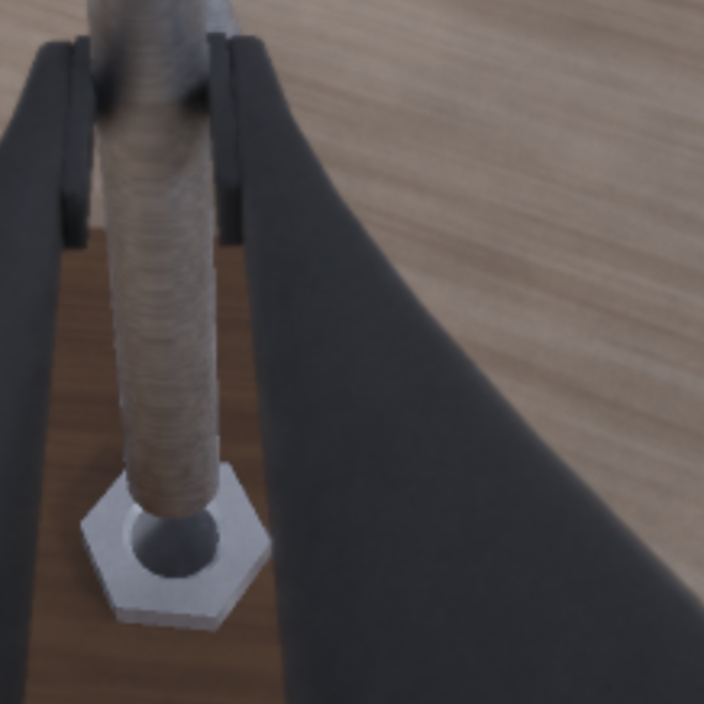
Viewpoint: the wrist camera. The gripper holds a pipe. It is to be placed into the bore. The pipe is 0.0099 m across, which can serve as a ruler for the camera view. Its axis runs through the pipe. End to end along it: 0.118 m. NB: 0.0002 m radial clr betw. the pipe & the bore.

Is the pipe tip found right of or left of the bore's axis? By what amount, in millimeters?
0 mm

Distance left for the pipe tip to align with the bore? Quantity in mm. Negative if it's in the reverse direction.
0

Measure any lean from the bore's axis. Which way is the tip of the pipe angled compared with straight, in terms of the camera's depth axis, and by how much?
Toward the camera, 4°

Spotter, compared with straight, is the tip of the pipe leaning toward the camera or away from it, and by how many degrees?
Toward the camera, 4°

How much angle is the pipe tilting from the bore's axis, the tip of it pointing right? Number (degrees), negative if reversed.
1

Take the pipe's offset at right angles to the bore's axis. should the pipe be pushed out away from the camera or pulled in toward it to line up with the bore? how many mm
pushed out away from the camera, 4 mm

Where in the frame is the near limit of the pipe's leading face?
(174, 519)

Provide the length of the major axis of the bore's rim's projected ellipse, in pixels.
89 px

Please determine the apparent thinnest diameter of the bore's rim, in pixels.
81 px

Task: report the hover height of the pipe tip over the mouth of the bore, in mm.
17 mm

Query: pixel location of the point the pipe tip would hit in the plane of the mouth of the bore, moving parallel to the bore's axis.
(176, 565)

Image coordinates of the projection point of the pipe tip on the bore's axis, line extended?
(171, 445)
